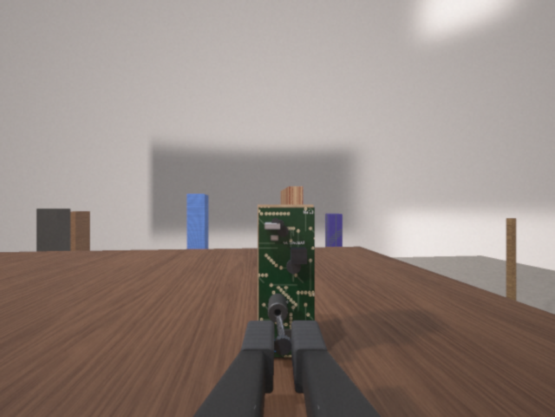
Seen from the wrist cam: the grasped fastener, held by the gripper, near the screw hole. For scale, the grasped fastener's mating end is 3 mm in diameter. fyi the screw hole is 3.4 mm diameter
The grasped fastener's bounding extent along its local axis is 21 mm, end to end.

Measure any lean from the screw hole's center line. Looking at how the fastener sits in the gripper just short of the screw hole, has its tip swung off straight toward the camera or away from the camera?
Its tip has swung 5° toward the camera.
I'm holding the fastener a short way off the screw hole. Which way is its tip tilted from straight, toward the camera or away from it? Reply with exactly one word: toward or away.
toward
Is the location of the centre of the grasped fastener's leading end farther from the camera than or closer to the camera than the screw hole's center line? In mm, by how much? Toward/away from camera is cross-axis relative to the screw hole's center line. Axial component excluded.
2 mm farther
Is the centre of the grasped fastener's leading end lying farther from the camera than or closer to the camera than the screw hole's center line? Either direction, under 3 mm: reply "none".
none
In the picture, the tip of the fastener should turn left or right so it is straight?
right
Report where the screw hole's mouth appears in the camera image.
(277, 313)
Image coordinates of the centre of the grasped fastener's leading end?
(279, 319)
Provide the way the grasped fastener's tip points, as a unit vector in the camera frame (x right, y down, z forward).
[-0.06, -0.09, 0.99]
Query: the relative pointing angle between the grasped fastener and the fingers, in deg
6
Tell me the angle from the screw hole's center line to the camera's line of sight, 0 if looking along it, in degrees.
22
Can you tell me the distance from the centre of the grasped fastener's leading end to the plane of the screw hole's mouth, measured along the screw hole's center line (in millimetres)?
3
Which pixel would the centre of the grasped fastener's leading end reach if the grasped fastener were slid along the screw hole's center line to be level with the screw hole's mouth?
(279, 316)
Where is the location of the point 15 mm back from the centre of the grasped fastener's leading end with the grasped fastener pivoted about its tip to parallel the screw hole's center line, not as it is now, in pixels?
(279, 335)
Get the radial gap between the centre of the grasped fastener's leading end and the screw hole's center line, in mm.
2
